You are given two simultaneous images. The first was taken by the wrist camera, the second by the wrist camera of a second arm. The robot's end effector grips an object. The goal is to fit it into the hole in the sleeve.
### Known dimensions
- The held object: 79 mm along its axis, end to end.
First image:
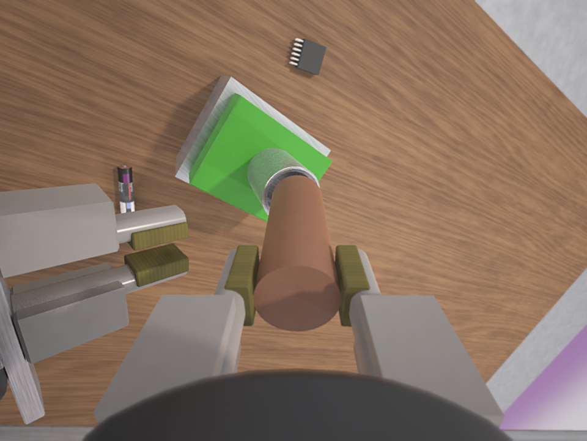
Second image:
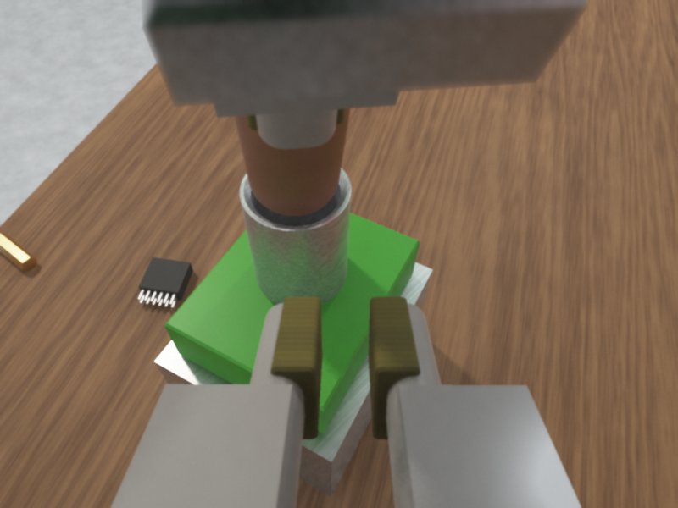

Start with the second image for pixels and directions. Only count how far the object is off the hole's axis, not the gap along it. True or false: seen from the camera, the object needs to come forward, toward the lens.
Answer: True

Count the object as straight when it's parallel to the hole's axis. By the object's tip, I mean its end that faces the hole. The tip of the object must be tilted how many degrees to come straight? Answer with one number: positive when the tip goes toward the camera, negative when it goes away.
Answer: +19.4°

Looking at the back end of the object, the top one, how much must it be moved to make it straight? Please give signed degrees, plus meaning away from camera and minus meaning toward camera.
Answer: +19.4°
